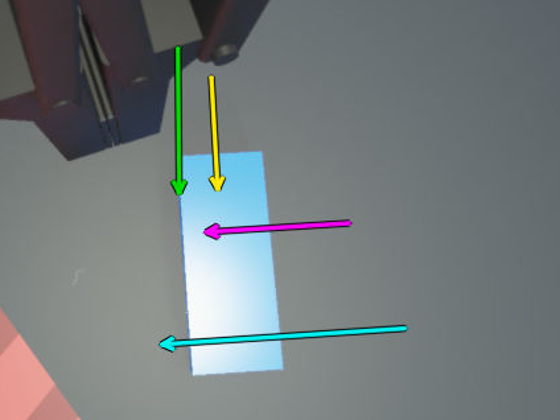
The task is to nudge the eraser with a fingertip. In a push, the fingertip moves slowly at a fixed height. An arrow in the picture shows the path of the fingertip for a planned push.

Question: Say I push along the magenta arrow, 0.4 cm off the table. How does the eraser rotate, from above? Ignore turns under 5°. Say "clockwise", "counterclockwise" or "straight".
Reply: counterclockwise
